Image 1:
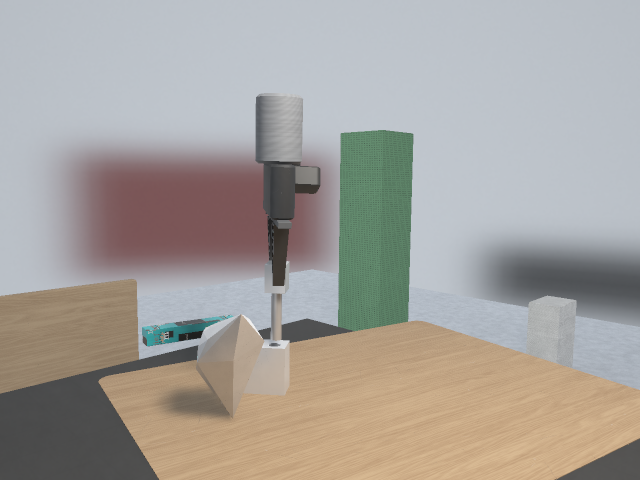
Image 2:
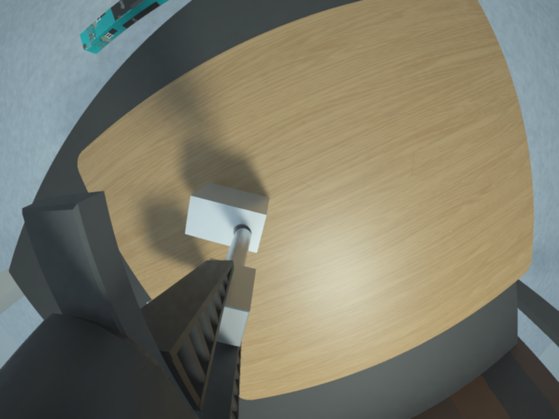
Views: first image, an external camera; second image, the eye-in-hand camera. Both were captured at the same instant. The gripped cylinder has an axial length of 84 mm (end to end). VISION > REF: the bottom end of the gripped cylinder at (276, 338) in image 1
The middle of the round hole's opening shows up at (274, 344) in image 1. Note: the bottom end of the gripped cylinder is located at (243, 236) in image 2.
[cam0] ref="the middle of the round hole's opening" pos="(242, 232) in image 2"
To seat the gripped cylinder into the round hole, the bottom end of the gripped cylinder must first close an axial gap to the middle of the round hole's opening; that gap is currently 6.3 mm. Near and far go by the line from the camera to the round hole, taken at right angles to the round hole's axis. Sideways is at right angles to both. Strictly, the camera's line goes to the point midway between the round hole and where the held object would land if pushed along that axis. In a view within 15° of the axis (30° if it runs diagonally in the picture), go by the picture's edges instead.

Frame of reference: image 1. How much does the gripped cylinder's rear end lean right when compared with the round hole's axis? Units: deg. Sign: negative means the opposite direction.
1

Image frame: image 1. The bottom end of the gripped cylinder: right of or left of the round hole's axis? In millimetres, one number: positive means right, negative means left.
1.4

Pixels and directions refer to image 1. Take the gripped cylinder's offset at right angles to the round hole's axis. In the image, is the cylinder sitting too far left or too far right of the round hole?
Right

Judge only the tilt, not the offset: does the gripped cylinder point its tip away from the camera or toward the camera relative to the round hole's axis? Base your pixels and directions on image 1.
away
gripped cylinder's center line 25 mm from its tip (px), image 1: (276, 316)
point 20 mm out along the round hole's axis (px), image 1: (274, 326)
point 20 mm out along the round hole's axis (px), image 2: (237, 244)
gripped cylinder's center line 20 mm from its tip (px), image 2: (238, 249)
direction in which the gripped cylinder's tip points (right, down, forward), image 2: [0.02, -0.31, 0.95]
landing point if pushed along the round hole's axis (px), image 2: (244, 232)
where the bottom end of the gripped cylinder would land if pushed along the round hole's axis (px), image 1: (276, 344)

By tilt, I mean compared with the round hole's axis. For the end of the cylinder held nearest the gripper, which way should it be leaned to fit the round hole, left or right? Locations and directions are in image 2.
left
